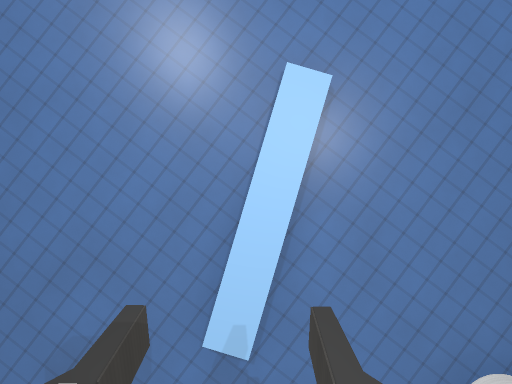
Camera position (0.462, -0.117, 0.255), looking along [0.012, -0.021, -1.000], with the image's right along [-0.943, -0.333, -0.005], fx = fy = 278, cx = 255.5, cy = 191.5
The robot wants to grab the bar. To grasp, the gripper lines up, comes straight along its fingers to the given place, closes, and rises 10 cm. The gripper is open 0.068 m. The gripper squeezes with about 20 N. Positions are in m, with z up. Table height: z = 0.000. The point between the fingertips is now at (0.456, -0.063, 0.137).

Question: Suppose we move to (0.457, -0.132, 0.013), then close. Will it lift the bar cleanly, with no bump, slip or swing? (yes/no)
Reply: no

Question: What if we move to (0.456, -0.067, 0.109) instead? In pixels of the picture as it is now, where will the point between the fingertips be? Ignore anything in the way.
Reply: (236, 294)

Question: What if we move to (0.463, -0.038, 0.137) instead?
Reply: (192, 375)
